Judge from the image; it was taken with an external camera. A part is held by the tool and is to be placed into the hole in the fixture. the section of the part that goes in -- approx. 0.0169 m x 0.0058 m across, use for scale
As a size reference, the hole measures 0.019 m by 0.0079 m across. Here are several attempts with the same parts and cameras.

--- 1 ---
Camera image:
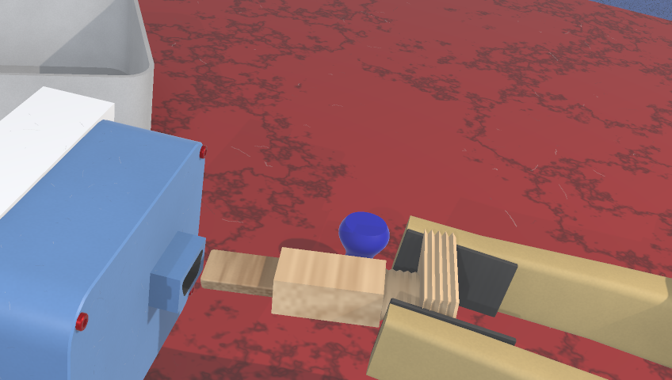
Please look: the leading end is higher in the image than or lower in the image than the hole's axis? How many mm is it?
higher, 2.3 mm
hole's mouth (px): (192, 274)
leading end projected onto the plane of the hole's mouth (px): (197, 268)

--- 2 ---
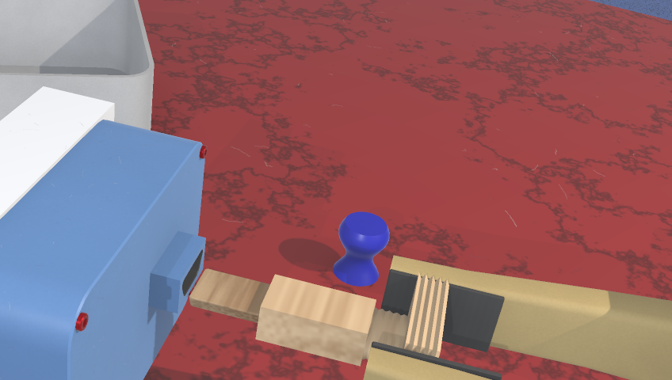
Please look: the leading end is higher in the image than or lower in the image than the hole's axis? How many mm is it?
lower, 4.0 mm
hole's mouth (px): (192, 274)
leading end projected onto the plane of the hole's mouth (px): (194, 288)

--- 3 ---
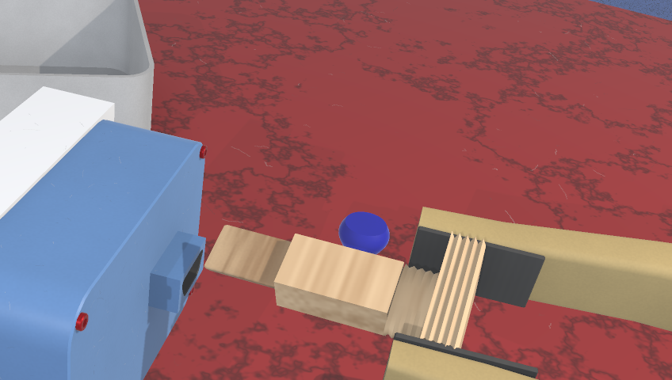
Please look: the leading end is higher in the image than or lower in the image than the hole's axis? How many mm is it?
higher, 9.2 mm
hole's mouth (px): (192, 274)
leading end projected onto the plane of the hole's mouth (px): (194, 244)

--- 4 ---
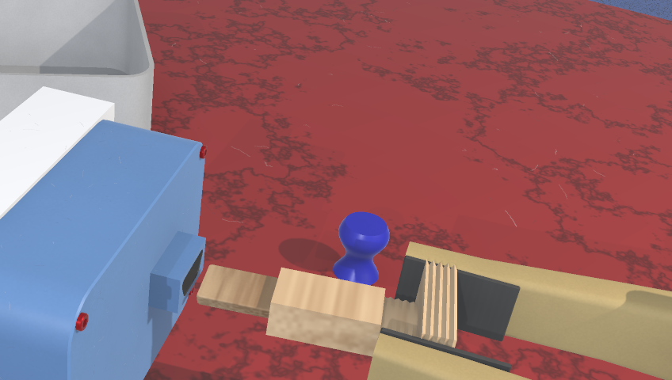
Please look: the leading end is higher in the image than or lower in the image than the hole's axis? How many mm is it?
lower, 2.6 mm
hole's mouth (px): (192, 274)
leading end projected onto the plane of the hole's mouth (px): (191, 283)

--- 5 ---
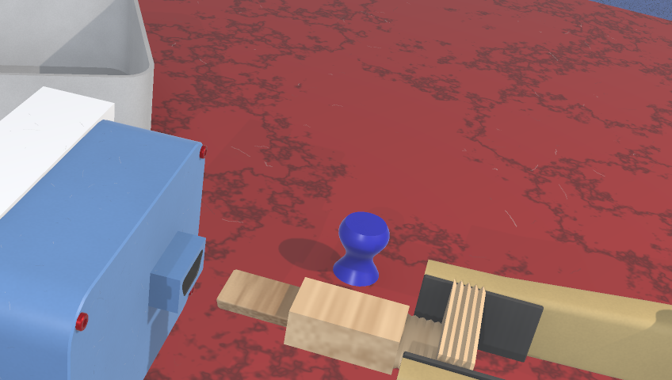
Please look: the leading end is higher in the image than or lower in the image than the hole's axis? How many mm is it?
lower, 2.2 mm
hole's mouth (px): (192, 274)
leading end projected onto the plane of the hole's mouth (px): (191, 281)

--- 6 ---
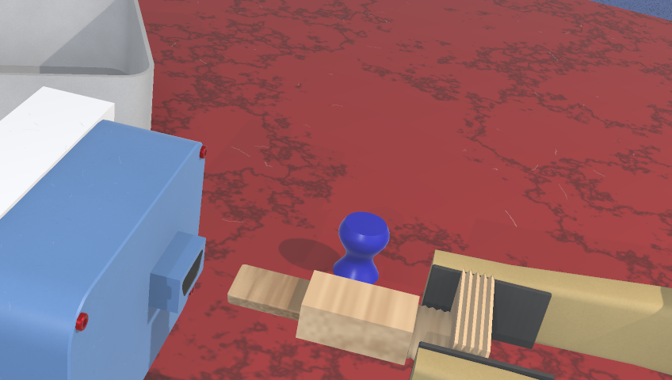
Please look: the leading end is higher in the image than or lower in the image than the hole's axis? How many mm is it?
0.0 mm
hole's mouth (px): (192, 274)
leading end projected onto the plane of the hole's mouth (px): (192, 274)

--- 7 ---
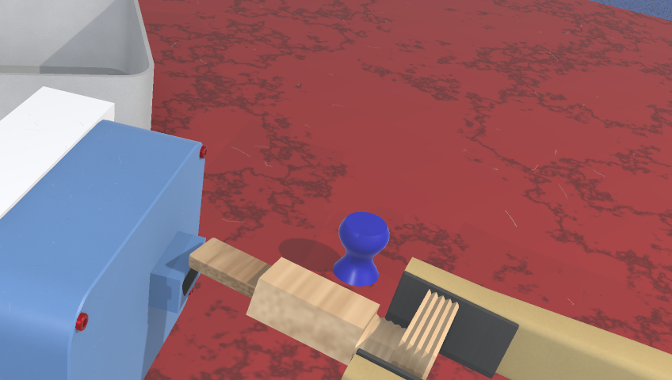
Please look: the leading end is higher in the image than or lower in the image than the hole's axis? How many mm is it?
higher, 7.1 mm
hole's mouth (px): (192, 274)
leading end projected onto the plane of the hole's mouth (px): (194, 252)

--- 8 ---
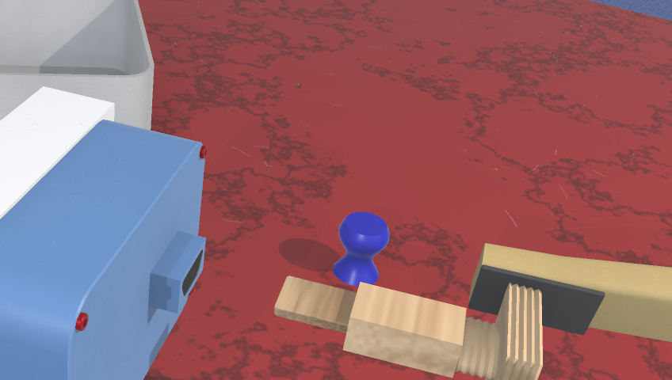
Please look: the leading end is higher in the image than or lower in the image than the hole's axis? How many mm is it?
lower, 0.1 mm
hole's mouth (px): (192, 274)
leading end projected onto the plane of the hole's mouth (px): (192, 275)
